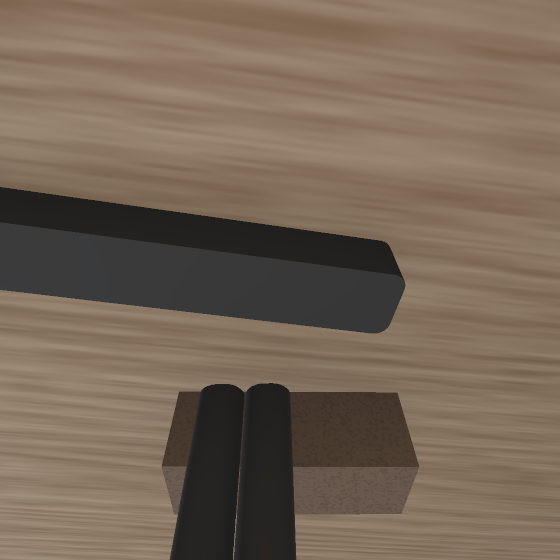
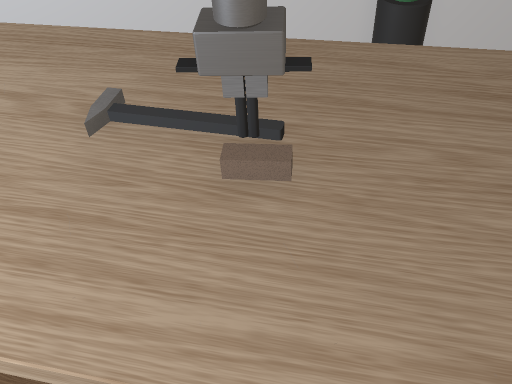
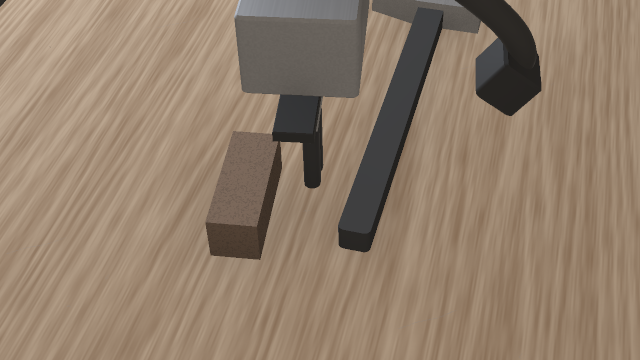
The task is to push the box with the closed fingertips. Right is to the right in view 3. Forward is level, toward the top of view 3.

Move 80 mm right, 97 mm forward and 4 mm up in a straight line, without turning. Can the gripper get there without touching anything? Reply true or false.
true
